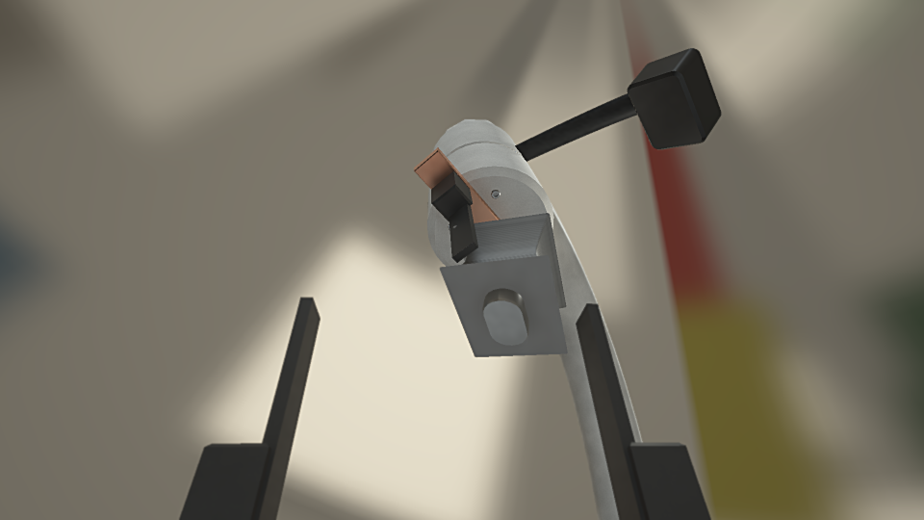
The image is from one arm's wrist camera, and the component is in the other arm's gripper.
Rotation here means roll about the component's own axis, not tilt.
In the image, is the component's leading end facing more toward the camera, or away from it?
Toward
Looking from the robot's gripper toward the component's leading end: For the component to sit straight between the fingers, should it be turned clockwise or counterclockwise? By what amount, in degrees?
Clockwise, 23.4°
